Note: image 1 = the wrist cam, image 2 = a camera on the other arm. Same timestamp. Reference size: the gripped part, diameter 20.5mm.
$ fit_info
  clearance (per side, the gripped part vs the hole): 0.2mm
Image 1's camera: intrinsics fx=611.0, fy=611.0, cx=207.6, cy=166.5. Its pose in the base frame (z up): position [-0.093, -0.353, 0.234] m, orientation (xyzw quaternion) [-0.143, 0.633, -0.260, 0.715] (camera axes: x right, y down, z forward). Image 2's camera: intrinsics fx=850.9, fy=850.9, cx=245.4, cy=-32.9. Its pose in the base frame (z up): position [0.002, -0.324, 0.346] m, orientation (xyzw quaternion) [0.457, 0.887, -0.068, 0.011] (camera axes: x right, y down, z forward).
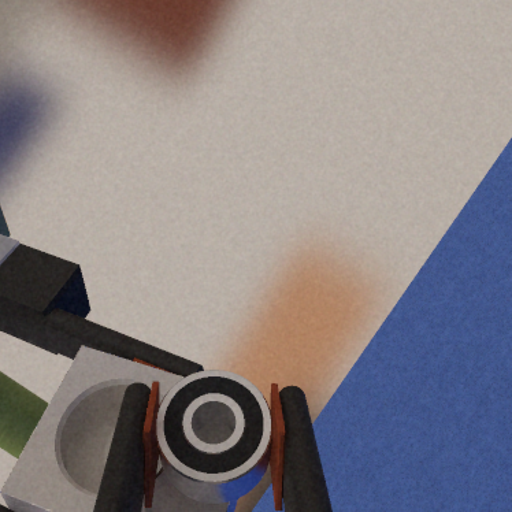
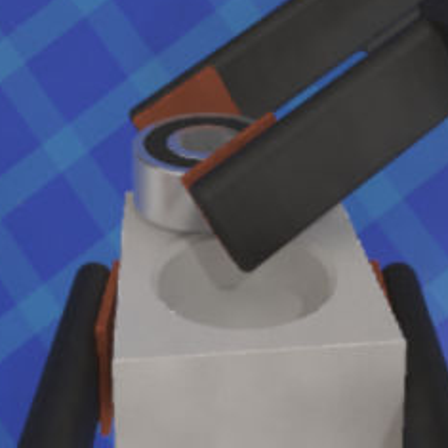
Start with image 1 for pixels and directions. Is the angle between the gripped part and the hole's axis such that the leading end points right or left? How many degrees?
Right, 2°
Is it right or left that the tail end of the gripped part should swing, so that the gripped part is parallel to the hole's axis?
Right
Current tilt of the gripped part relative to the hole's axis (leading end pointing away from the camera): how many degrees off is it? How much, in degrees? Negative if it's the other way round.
-1
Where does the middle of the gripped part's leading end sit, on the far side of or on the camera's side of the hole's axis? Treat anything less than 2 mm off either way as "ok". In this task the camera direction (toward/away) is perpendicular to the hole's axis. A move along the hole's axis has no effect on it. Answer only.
Camera's side
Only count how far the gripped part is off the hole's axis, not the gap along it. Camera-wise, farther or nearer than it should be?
Nearer
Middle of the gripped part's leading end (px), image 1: (215, 443)
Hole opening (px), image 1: (116, 434)
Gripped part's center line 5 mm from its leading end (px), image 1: (214, 430)
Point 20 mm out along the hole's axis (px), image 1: (104, 377)
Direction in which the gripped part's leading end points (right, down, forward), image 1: [0.04, 0.76, 0.65]
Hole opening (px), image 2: (243, 272)
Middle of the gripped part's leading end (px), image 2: (206, 193)
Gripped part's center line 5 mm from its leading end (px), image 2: (206, 161)
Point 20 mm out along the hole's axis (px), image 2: (243, 116)
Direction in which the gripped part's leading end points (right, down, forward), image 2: [-0.01, 0.97, 0.23]
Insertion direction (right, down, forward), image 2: [0.00, 0.98, 0.19]
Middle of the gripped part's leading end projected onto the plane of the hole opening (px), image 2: (206, 204)
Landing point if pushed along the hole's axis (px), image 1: (214, 447)
